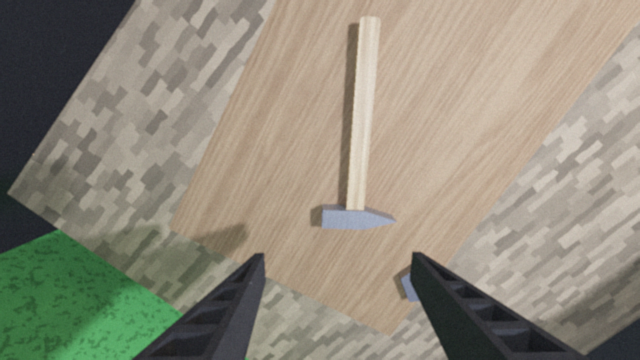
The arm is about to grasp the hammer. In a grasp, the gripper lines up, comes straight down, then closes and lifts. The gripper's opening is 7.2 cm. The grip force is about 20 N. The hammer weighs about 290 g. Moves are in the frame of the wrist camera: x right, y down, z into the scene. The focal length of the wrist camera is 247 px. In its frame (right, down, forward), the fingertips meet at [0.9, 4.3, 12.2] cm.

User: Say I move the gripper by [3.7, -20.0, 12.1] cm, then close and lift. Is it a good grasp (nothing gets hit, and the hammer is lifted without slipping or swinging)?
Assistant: No.

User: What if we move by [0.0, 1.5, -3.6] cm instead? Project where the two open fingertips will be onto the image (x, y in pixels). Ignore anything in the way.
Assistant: [241, 348] and [448, 346]

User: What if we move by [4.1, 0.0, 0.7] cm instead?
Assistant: [345, 262] and [482, 261]

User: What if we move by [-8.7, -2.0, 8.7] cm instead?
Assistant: [185, 207] and [271, 207]

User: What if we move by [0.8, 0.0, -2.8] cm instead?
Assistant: [268, 293] and [457, 291]
